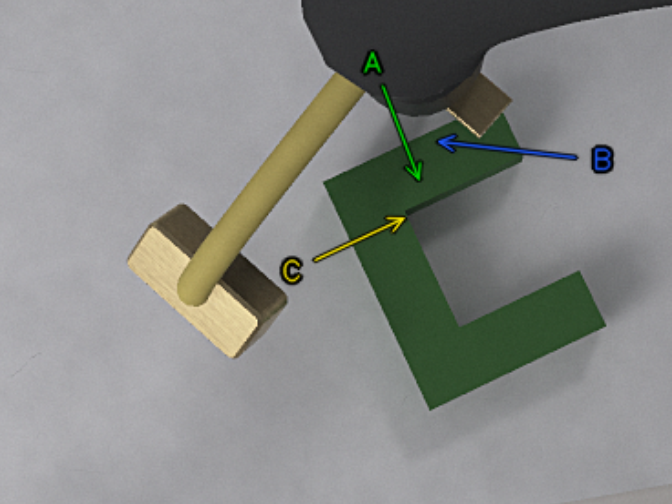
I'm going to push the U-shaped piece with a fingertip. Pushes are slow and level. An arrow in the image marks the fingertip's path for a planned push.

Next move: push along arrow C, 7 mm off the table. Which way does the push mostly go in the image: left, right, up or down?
right

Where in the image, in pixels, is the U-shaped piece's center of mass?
(449, 262)

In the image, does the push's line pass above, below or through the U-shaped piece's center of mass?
Above it

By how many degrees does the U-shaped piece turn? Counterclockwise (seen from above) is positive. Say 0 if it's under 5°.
-20
